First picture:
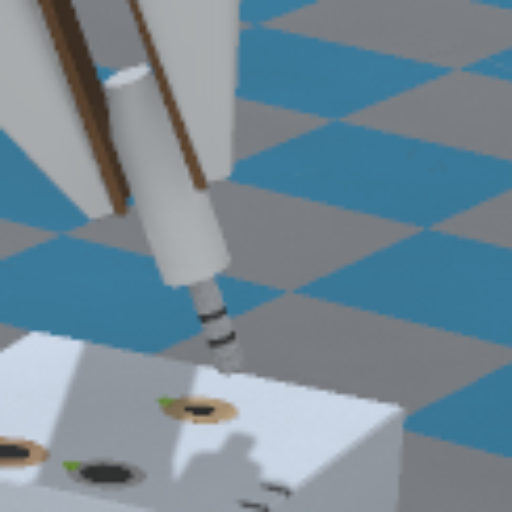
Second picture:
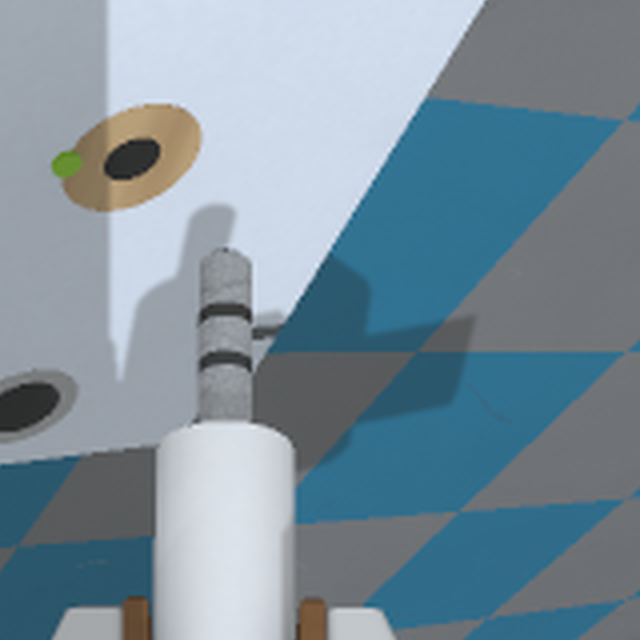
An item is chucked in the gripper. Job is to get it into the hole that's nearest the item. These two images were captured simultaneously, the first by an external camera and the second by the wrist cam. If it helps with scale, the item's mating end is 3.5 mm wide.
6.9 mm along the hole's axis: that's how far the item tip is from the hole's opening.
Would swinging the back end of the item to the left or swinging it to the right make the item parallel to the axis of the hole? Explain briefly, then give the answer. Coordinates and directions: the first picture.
Tip at (232, 370)
30 mm back along its center line: (155, 153)
If it were straight, that would be at (248, 138)
The difference has a component of 91.8 px to the left
At about 8.2 px/mm, that's 91.8 / 8.2 = 11.2 mm
Its back end leans asin(11.2 / 30) = 22° that way, so its tip points to the right
Answer: right
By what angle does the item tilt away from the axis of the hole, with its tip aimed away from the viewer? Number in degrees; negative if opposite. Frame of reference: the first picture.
3
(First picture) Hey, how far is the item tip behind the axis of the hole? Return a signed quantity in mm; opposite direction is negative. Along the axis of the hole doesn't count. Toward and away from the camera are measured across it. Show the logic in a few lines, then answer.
The first picture: tip at (232, 370), hole at (199, 410)
The second picture: tip at (226, 259), hole at (132, 159)
Let g be the gap along the axis, d the offset away from the first picture's camera, and s the offset to the right in the first picture
s ≈ 3.8 mm
In the first picture it looks 5.2 mm out along the axis: 0.94 g + 0.34 d = 5.2
In the second picture it looks 8.3 mm out along the axis: 0.81 g - 0.57 d + 0.13 s = 8.3
Solving: g = 6.9 mm, d = -3.9 mm
Answer: -3.9
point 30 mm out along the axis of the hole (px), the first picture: (214, 181)
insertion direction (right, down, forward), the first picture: [-0.05, 0.92, 0.39]
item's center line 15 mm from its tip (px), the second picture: (225, 467)
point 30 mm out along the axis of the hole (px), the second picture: (310, 550)
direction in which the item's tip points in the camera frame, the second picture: [0.01, -0.96, 0.29]
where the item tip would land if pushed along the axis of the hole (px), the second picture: (188, 178)
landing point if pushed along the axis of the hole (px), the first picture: (229, 422)
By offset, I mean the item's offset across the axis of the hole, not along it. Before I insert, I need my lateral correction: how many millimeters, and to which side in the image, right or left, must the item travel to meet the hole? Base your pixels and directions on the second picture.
2.8 mm, left
